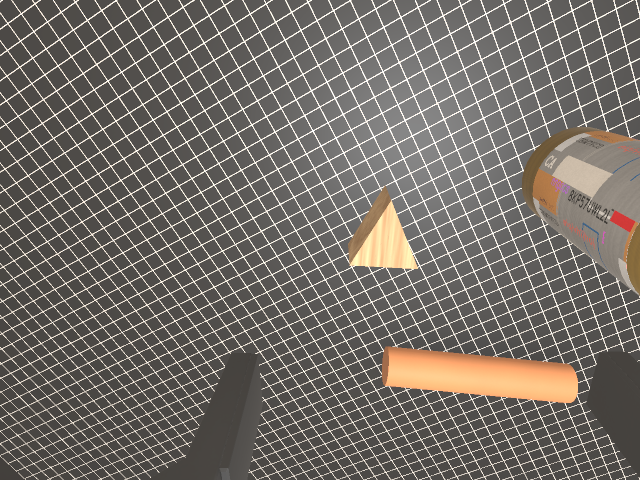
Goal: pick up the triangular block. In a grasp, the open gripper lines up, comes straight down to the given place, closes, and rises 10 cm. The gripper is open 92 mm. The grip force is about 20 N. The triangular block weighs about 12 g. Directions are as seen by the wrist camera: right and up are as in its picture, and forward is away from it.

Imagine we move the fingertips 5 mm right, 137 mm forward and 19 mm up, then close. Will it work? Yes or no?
No

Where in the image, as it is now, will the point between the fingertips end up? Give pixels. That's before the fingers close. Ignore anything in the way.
(377, 273)

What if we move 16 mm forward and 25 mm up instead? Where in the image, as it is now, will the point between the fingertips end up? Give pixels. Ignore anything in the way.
(412, 283)

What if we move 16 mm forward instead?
(412, 362)

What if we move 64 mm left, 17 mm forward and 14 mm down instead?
(210, 405)

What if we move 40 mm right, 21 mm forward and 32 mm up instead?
(531, 261)

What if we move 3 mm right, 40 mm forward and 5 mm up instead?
(407, 330)

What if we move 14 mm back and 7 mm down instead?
(437, 424)

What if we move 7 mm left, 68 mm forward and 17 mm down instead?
(371, 369)

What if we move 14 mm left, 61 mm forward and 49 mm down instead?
(355, 449)
